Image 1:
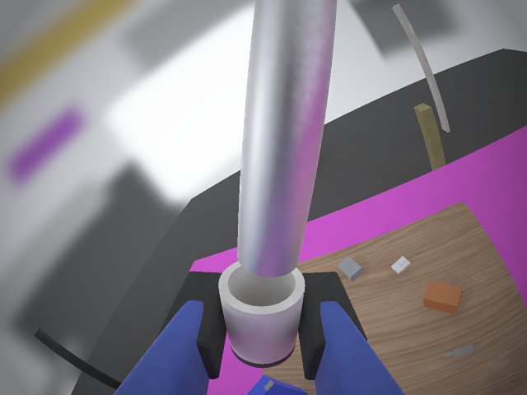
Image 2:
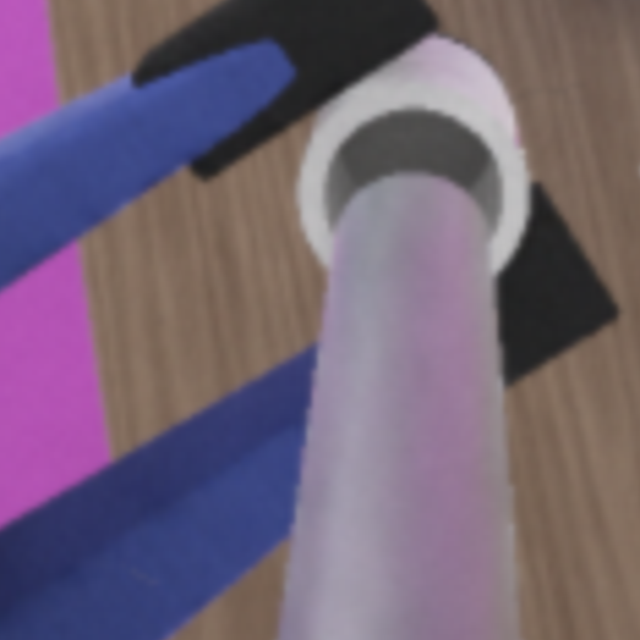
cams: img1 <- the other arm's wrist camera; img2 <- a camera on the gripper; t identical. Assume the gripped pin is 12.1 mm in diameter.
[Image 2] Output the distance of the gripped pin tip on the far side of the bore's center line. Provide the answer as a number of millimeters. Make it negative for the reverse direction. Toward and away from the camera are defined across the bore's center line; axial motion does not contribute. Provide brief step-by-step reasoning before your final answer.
Image 2: tip at (412, 242), bore at (413, 197)
Image 1: tip at (267, 258), bore at (261, 281)
Let g be the gap along the axis, d the offset away from image 2's camera, and s the offset to the right in image 2
s ≈ 0.0 mm
In image 2 it looks 3.5 mm out along the axis: 0.29 g + 0.96 d = 3.5
In image 1 it looks 4.6 mm out along the axis: 0.74 g - 0.39 d + 0.55 s = 4.6
Solving: g = 7.0 mm, d = 1.5 mm
So: 1.5

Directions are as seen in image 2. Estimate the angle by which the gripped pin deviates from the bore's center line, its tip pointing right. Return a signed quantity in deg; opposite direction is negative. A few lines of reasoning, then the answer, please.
Tip at (412, 242)
30 mm back along its center line: (406, 455)
If it were straight, that would be at (407, 406)
The difference has a component of 0.1 px left
At about 16.97 px/mm, that's 0.1 / 16.97 = 0.0 mm
Its back end leans asin(0.0 / 30) = 0° that way
So: 0

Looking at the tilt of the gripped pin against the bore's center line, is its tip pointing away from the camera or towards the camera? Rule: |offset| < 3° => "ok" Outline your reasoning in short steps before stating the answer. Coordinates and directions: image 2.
If it were straight, the gripped pin would be seen about 18° from end-on
It's seen about 25° from end-on
Its back end leans 25 - 18 = 7° away from the camera, so its tip points towards the camera
So: towards

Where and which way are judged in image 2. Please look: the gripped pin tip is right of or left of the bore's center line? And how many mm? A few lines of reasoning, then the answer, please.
Tip at (412, 242), bore at (413, 197)
Gap along the axis ≈ 7.0 mm
Pushed straight in, it lands at (413, 215)
Its miss has a component of 0.5 px right
Scale that way ≈ 12.25 px/mm
Offset = 0.5 / 12.25 = 0.0 mm
So: 0.0 mm
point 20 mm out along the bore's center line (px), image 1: (260, 194)
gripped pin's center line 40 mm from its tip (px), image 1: (293, 32)
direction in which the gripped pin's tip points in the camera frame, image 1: [-0.09, 0.90, 0.43]
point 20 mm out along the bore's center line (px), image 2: (411, 281)
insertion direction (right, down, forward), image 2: [0.04, -0.31, 0.95]
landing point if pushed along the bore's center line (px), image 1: (267, 283)

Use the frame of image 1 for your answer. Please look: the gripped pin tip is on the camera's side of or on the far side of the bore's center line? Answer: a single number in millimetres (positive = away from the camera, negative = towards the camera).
-0.8

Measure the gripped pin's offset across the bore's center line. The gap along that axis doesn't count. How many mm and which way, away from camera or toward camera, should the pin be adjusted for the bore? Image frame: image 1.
0.8 mm away from the camera.

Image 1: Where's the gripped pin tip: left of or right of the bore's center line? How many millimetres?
right, 1.3 mm
